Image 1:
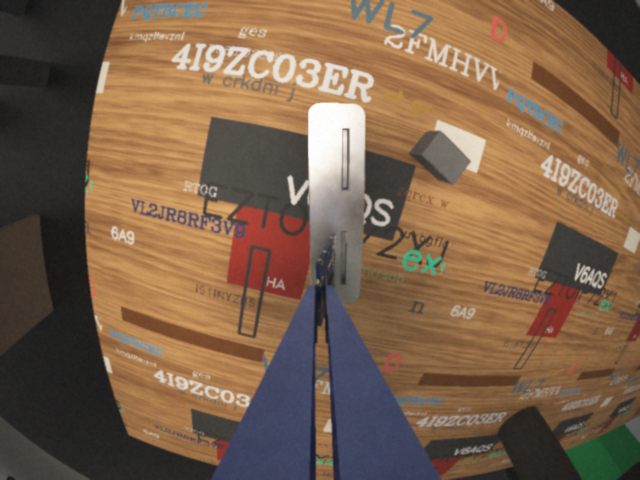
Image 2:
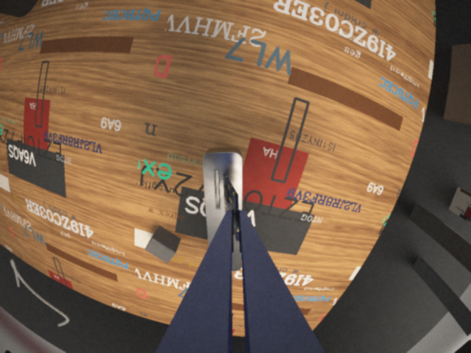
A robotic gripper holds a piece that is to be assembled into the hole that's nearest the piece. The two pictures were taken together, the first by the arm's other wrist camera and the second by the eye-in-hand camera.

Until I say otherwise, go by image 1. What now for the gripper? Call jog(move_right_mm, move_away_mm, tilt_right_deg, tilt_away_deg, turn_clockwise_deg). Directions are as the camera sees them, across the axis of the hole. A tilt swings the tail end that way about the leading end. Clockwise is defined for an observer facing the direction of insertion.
jog(5.1, 1.9, 12, 2, 1)
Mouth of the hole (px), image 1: x=344, y=259
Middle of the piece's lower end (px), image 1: x=334, y=259
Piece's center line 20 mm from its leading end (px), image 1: x=326, y=277
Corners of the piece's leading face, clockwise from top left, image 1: x=332, y=233, x=335, y=233, x=335, y=284, x=332, y=284
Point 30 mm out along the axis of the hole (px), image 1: x=350, y=286
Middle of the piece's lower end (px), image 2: x=224, y=193
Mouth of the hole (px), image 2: x=217, y=190
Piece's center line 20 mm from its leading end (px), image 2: x=230, y=205
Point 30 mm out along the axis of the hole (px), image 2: x=213, y=210
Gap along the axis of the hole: 3 mm
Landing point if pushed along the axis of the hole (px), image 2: x=225, y=191
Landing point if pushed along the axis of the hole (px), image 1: x=333, y=257
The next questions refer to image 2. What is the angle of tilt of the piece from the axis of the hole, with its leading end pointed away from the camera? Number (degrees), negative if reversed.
+3
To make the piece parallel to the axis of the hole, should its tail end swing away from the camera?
Yes
